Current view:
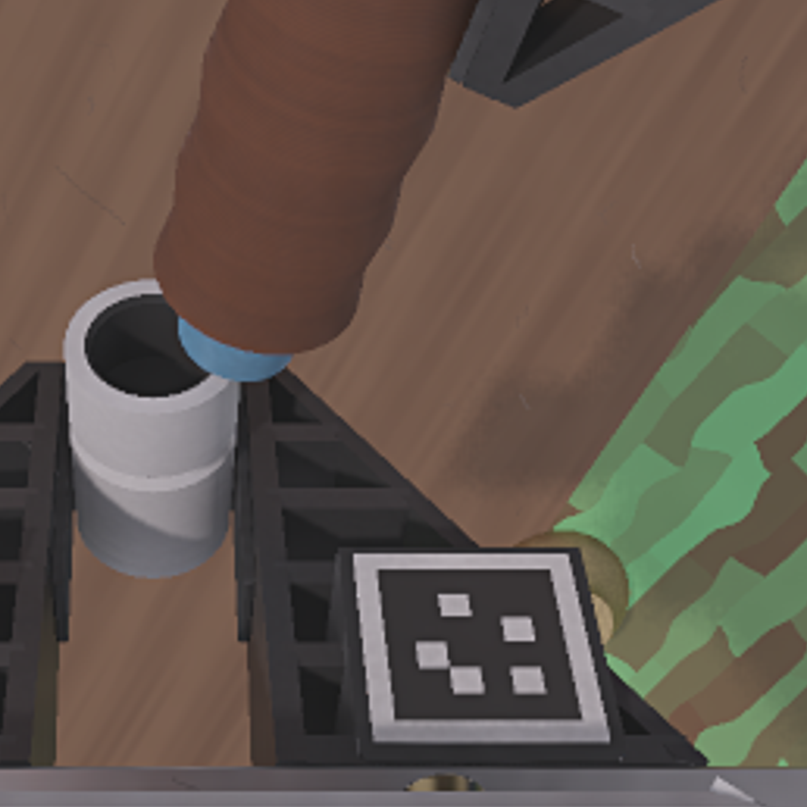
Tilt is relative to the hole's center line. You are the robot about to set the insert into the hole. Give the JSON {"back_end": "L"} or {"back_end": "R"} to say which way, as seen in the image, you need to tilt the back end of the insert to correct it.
{"back_end": "L"}
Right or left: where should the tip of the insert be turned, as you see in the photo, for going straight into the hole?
right
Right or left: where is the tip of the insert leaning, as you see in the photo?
left
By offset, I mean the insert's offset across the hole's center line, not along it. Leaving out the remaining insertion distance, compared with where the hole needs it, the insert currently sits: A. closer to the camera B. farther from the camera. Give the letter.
A
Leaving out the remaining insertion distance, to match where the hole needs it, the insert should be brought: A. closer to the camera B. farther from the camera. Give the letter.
B
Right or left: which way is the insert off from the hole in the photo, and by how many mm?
Right, 6.2 mm
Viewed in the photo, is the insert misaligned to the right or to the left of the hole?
Right
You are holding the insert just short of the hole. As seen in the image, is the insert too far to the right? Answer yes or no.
Yes
